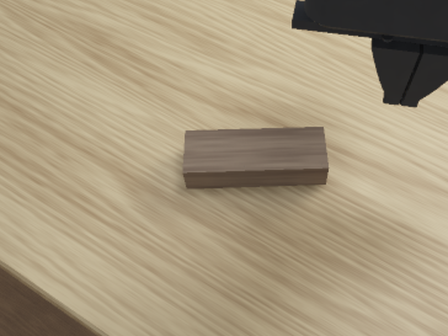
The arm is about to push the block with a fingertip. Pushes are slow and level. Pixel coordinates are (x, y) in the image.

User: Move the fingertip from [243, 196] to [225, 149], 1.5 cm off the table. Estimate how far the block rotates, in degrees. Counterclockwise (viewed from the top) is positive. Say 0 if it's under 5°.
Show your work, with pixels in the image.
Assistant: In the image, it goes mostly up.
The center of mass is at [255, 157].
The push's line passes left of the center of mass.
Pushing up, left of the center of mass, turns it clockwise.
Answer: -30
